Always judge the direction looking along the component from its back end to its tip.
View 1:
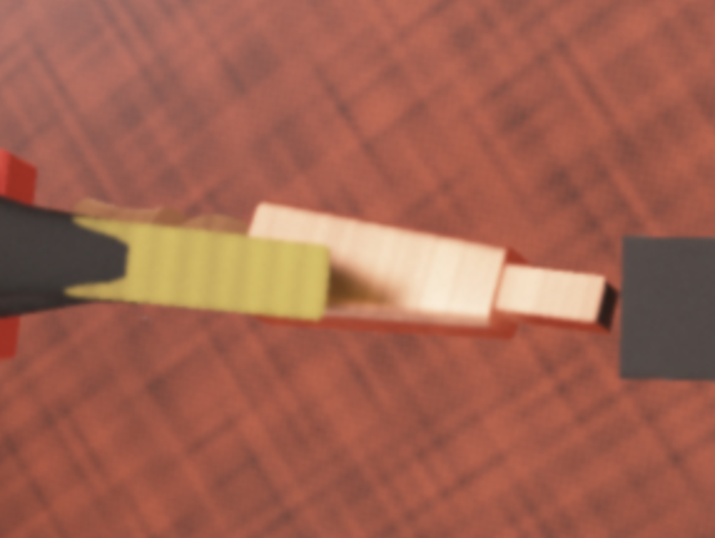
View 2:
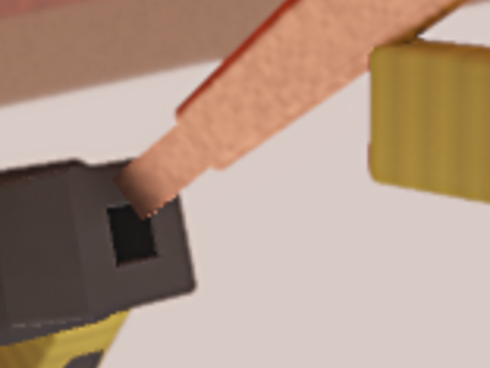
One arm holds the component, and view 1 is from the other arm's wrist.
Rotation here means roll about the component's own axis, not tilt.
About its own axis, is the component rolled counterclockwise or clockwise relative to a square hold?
Counterclockwise

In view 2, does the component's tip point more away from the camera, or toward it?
Away
